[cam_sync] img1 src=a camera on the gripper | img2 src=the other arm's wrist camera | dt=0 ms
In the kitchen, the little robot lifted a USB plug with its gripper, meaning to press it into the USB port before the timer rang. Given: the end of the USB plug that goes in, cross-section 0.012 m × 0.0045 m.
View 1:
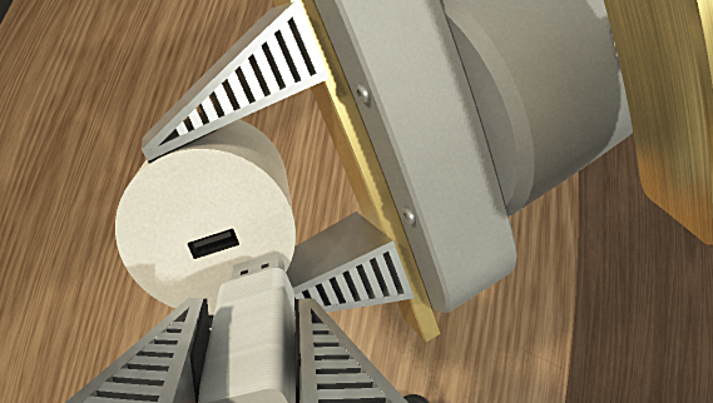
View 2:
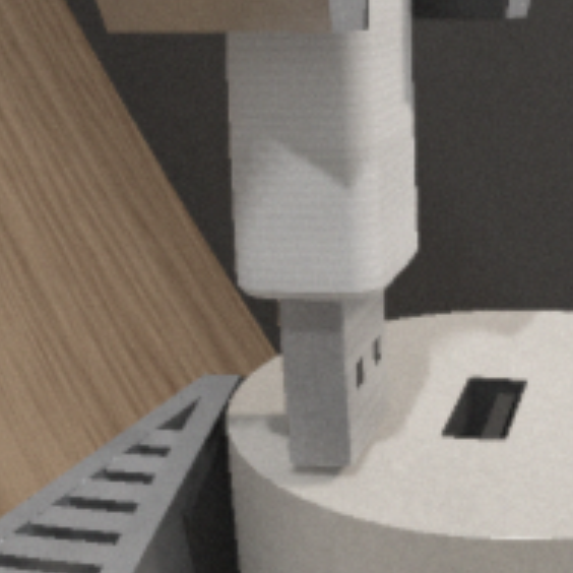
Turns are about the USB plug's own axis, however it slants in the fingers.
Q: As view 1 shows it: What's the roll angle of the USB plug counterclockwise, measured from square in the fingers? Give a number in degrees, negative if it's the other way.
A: 20

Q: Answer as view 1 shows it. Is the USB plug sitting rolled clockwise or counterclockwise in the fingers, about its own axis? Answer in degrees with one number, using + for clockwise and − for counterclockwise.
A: -20

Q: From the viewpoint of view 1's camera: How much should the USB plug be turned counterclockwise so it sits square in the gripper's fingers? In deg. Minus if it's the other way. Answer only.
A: -20
